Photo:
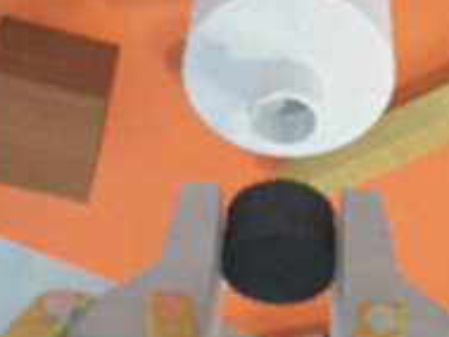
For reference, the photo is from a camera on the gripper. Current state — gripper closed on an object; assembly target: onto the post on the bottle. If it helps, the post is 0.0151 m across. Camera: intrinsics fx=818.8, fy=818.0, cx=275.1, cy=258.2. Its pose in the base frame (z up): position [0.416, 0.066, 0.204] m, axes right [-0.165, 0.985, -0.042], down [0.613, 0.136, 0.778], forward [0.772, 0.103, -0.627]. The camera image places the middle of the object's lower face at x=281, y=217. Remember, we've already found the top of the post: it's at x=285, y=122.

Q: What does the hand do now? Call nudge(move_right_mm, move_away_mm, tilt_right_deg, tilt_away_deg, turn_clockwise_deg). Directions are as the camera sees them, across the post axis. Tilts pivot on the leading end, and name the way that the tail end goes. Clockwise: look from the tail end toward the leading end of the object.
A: nudge(0.0, 0.1, 0, 0, 0)
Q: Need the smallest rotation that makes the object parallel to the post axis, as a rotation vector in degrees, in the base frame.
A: [0, 0, 0]
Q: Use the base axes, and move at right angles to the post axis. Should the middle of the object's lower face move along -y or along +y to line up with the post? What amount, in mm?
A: 0 mm
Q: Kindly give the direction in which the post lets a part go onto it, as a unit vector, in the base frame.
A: [0.00, 0.00, -1.00]
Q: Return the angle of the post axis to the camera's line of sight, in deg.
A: 42
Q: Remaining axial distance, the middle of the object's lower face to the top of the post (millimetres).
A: 25 mm
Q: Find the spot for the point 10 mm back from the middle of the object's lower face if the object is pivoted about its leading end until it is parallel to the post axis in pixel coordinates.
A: x=278, y=260
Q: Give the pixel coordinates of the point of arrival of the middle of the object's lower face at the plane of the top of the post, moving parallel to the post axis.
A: x=285, y=121
